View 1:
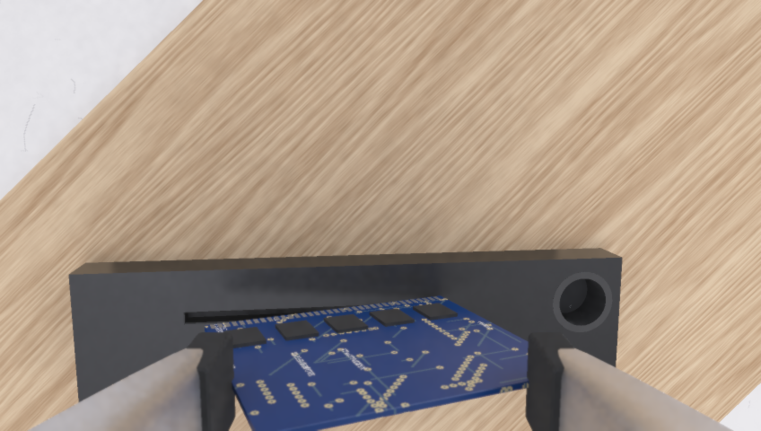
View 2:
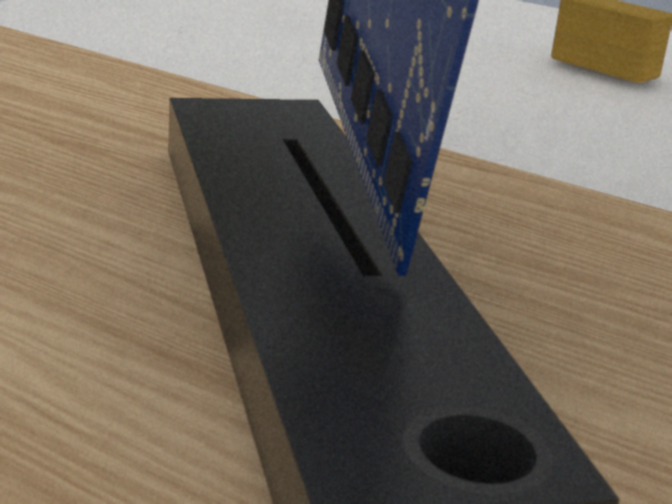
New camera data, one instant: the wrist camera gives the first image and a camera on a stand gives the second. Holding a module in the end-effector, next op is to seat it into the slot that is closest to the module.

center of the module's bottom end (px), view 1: (331, 311)
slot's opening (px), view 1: (307, 313)
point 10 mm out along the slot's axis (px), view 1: (308, 323)
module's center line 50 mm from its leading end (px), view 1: (402, 372)
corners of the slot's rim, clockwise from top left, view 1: (184, 313), (424, 303), (424, 313), (185, 323)
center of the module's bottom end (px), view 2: (356, 155)
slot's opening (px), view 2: (325, 197)
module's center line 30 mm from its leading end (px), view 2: (383, 26)
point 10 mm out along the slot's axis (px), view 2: (329, 153)
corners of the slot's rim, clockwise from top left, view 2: (283, 138), (296, 138), (381, 275), (364, 275)
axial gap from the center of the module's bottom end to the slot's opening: 12.1 mm
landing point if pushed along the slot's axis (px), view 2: (351, 209)
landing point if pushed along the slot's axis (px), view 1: (329, 300)
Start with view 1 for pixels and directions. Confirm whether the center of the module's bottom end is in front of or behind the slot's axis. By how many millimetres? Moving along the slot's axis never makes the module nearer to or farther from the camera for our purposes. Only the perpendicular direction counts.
in front, 3.3 mm
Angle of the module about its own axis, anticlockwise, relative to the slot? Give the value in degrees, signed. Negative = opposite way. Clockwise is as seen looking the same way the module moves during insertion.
0
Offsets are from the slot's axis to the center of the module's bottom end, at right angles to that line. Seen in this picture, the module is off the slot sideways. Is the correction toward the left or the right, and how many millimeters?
Toward the left, 7.4 mm
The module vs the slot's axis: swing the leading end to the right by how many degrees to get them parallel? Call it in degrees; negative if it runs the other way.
16
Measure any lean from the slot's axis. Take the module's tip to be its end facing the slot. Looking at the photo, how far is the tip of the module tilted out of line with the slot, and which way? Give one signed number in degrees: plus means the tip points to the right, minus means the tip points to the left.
-16°
